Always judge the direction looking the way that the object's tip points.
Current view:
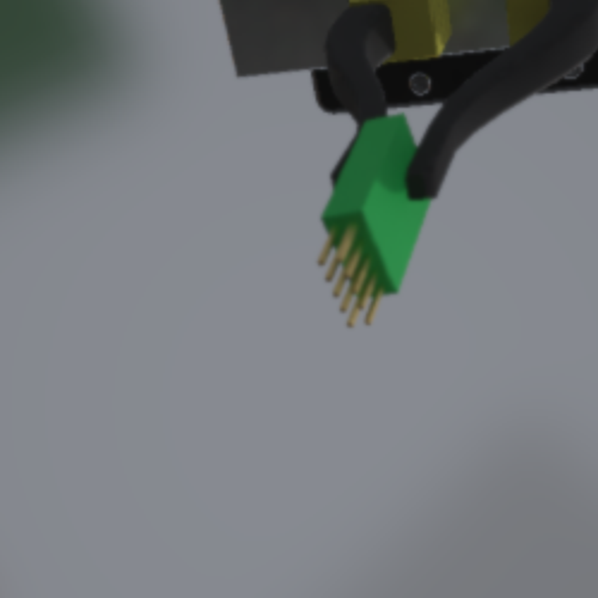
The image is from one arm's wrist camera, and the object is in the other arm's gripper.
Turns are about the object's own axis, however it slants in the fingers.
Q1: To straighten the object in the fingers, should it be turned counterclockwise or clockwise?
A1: Counterclockwise
